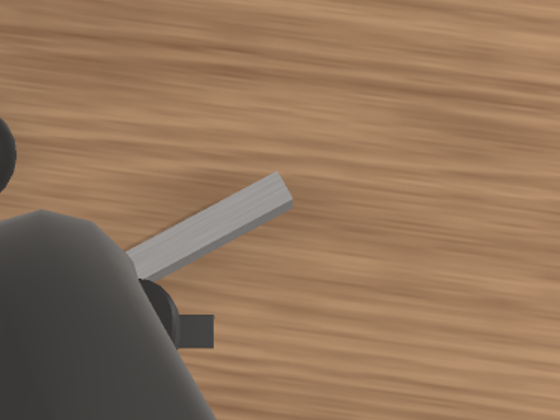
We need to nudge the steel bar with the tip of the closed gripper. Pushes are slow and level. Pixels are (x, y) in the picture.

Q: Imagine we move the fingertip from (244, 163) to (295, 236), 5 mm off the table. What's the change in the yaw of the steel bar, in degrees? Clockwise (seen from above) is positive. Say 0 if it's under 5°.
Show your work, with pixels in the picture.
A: In the picture, it goes mostly down.
The center of mass is at (196, 236).
The push's line passes right of the center of mass.
Pushing down, right of the center of mass, turns it clockwise.
Answer: 34
